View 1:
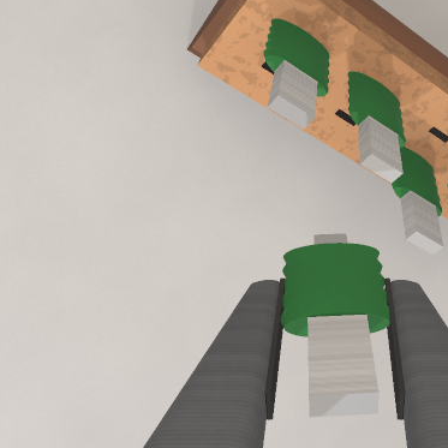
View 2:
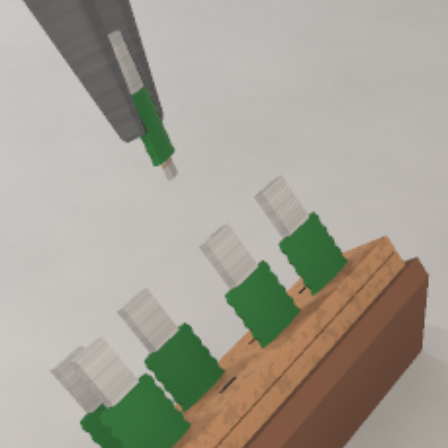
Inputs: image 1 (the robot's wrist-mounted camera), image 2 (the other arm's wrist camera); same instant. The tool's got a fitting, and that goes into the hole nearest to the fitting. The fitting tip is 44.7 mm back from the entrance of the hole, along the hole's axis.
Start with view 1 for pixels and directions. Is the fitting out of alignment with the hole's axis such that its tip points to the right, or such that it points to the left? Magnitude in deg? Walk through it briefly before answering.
Tip at [330, 237]
30 mm back along its center line: [341, 377]
If it were straight, that would be at [326, 411]
The difference has a component of 15.6 px to the right
At about 7.46 px/mm, that's 15.6 / 7.46 = 2.1 mm
Its tail end leans asin(2.1 / 30) = 4° that way, so its tip points to the left
Answer: Left, 4°
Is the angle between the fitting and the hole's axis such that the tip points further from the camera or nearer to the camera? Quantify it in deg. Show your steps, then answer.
If it were straight, the fitting would be seen about 50° from end-on
It's seen about 36° from end-on
Its tail end leans 50 - 36 = 14° nearer to the camera, so its tip points further from the camera
Answer: Further, 14°
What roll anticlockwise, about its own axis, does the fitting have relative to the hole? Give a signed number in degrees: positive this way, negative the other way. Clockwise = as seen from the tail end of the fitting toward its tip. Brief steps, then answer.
Across its tip, its midline runs from [313, 238] to [346, 236]
Matched to the hole, that would run from [317, 229] to [342, 245]
So it's rolled about 38° anticlockwise
Answer: 38
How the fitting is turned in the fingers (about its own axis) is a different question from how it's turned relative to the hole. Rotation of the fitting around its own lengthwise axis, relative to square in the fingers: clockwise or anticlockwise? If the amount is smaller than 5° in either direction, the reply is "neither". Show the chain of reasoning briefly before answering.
Across its tip, its midline runs from [313, 238] to [346, 236]
Square in the fingers, that would run from [313, 238] to [346, 236]
So it's rolled about 0°
Answer: neither
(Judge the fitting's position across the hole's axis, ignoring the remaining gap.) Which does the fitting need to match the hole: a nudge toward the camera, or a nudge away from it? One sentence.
It needs a nudge away from the camera.
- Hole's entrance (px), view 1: [346, 117]
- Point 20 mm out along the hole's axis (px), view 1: [347, 170]
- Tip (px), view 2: [173, 176]
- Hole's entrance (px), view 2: [257, 336]
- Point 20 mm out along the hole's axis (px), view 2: [211, 275]
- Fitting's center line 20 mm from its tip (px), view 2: [136, 96]
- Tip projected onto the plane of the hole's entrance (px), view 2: [277, 320]
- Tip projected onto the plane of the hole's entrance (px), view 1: [333, 98]
